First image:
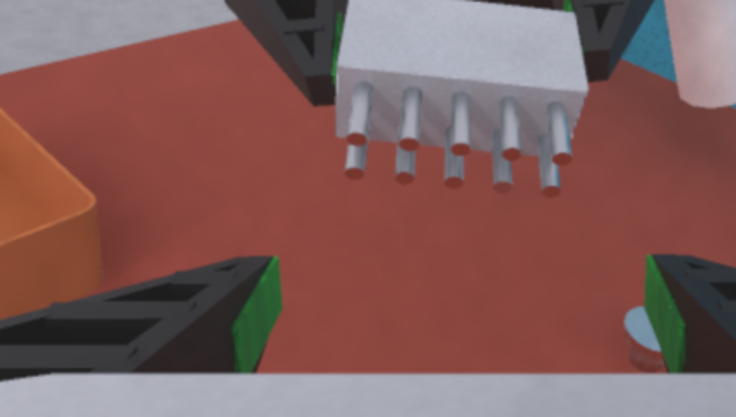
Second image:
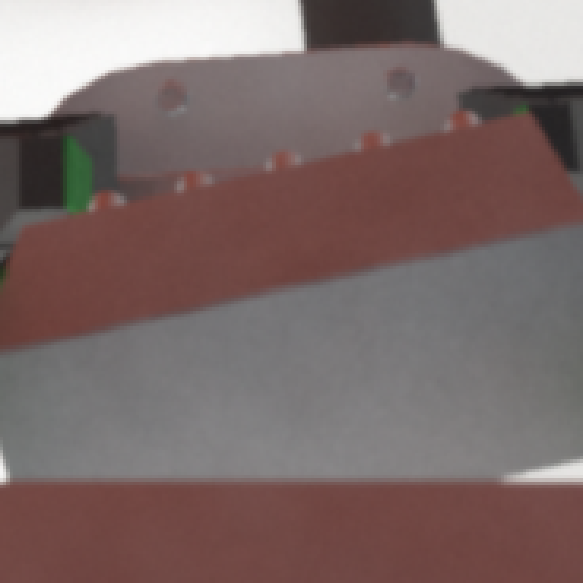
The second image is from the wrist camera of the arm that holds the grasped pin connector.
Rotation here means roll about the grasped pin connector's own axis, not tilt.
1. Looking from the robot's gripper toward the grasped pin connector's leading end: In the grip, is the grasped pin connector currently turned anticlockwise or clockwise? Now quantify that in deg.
anticlockwise, 11.7 deg
